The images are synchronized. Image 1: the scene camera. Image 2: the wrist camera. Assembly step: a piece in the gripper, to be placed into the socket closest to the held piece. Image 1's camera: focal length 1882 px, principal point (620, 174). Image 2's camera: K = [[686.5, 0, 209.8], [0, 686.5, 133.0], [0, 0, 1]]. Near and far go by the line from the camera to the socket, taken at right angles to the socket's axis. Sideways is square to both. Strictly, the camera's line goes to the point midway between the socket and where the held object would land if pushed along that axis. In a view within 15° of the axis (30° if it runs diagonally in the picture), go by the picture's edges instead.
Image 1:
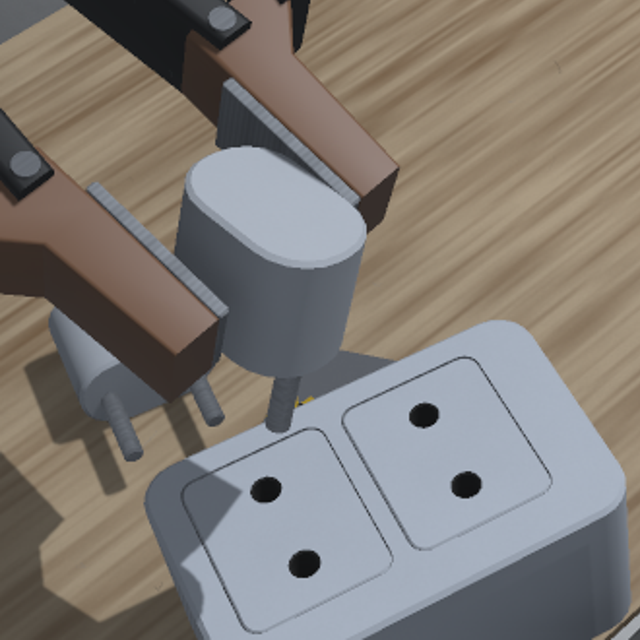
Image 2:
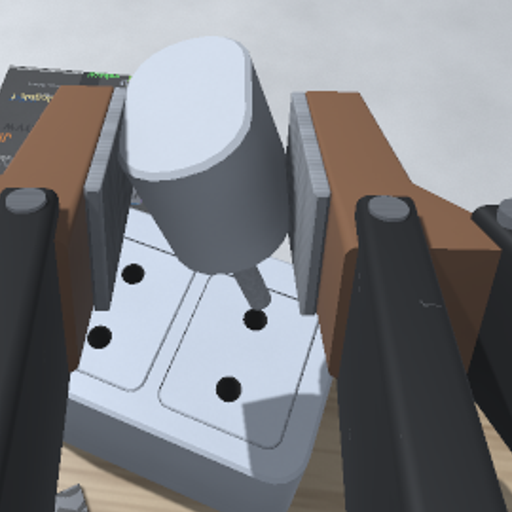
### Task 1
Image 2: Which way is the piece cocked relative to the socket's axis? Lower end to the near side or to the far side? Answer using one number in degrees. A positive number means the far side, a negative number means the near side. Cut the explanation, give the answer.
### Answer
-3
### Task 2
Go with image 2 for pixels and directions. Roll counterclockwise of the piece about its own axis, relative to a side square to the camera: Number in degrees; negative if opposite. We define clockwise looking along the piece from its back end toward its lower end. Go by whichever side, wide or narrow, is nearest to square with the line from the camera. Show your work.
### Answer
Across its lower end, its midline runs from (249, 260) to (269, 256)
Square to the camera, that would run from (249, 263) to (269, 254)
So it's rolled about 20° clockwise
Answer: -20
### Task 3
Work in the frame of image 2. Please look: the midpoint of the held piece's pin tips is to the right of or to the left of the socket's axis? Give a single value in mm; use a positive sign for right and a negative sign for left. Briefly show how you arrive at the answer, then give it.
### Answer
Lower end at (259, 258), socket at (242, 353)
Gap along the axis ≈ 45.0 mm
Pushed straight in, it lands at (247, 352)
Its miss has a component of 4.5 px right
Scale that way ≈ 4.1 px/mm
Offset = 4.5 / 4.1 = 1.1 mm
Answer: 1.1
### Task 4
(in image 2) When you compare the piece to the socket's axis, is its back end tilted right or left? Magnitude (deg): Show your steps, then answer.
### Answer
Lower end at (259, 258)
30 mm back along its center line: (210, 156)
If it were straight, that would be at (272, 163)
The difference has a component of 62.1 px left
At about 6.09 px/mm, that's 62.1 / 6.09 = 10.2 mm
Its back end leans asin(10.2 / 30) = 20° that way, so its lower end points right
Answer: left, 20 deg
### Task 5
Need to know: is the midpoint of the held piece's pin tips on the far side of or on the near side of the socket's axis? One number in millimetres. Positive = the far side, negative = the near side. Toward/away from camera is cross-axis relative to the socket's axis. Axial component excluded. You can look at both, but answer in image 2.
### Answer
0.3
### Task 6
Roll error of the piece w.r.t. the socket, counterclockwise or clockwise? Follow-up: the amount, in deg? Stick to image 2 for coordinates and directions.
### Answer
counterclockwise, 21 deg
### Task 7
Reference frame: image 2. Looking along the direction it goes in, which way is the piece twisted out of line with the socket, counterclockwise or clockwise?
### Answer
It's twisted 21° counterclockwise out of line.
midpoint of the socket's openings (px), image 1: (285, 526)
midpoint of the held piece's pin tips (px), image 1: (239, 394)
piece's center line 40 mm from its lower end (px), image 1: (273, 219)
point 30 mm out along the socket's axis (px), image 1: (258, 438)
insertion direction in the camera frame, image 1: [0.03, 0.67, 0.74]
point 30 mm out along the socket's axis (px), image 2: (249, 295)
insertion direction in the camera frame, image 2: [-0.01, 0.65, 0.76]
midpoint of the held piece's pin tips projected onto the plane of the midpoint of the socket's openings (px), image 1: (281, 530)
